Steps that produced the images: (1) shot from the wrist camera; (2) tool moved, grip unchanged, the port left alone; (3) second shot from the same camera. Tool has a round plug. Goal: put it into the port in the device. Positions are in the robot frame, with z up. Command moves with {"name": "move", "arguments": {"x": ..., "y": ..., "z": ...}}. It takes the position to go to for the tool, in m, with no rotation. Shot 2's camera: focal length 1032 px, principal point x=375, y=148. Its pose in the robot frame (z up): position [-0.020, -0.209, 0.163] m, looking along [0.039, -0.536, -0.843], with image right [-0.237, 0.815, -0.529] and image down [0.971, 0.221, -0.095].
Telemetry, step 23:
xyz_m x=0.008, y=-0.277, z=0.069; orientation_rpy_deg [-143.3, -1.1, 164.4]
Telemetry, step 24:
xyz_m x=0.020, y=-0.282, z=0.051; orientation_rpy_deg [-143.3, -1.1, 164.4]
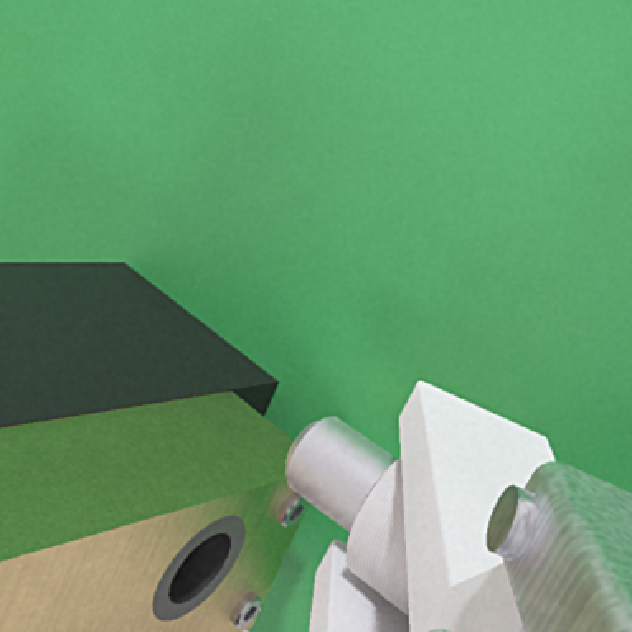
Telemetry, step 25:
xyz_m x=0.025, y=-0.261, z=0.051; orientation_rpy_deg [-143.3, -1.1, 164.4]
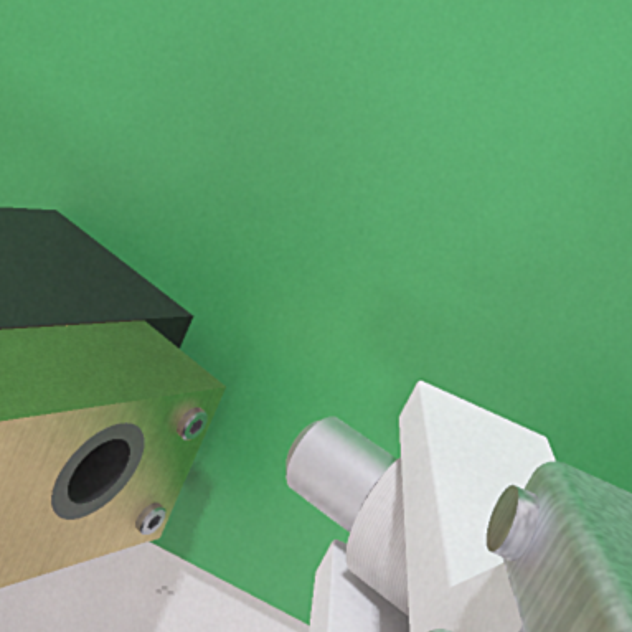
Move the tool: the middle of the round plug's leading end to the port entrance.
{"name": "move", "arguments": {"x": 0.041, "y": -0.294, "z": 0.051}}
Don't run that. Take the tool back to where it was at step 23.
{"name": "move", "arguments": {"x": 0.008, "y": -0.277, "z": 0.069}}
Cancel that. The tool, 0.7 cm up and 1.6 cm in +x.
{"name": "move", "arguments": {"x": 0.041, "y": -0.261, "z": 0.058}}
